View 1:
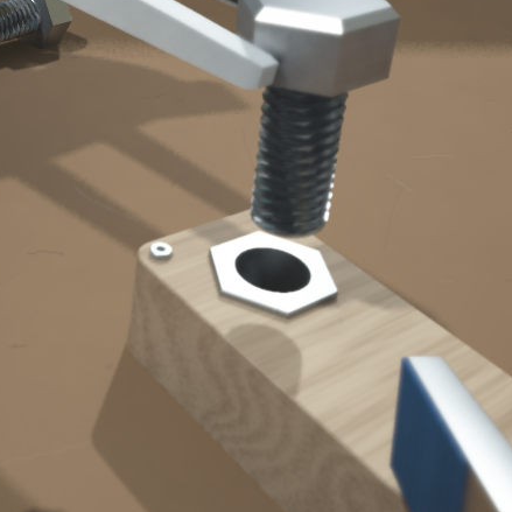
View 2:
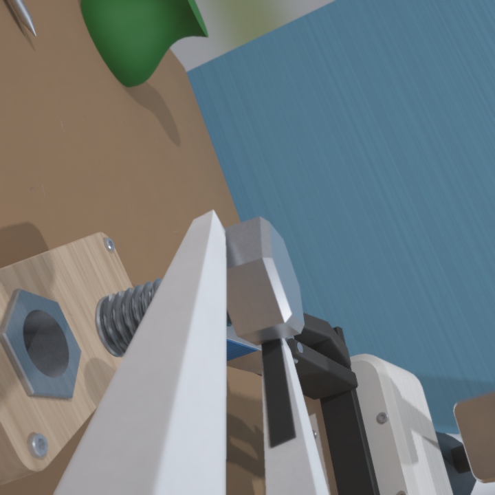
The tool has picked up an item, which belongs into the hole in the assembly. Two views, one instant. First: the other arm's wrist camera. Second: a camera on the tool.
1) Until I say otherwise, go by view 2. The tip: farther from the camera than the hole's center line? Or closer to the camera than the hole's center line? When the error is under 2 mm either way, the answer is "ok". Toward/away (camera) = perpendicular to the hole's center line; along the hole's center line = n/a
farther
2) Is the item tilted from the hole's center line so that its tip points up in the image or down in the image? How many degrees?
5° up
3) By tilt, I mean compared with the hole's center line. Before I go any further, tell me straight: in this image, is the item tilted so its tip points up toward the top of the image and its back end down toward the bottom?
Yes
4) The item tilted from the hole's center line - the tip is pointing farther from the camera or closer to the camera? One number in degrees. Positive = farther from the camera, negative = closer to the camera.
3
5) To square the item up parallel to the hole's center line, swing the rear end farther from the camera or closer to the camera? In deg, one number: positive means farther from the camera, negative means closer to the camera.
3
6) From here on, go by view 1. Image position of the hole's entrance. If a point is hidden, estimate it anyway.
[272, 269]
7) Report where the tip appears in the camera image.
[288, 218]
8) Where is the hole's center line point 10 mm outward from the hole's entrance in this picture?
[282, 231]
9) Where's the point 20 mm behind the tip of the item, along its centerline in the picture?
[300, 130]
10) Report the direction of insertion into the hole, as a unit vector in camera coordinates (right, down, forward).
[-0.12, 0.80, 0.59]
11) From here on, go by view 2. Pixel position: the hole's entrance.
[47, 343]
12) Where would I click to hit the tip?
[111, 326]
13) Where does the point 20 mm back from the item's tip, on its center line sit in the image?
[185, 304]
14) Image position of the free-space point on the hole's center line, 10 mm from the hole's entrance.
[82, 329]
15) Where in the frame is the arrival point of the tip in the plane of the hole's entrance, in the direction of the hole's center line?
[57, 348]
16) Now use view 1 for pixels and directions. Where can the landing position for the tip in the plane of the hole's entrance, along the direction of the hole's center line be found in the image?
[272, 279]
